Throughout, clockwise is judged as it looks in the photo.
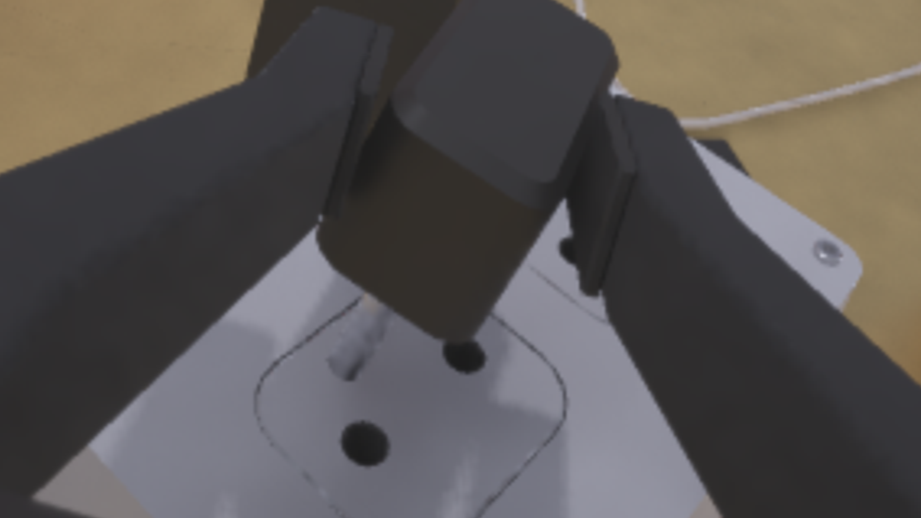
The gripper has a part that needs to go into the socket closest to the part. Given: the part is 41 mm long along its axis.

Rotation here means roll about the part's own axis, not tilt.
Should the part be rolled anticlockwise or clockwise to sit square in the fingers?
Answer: anticlockwise
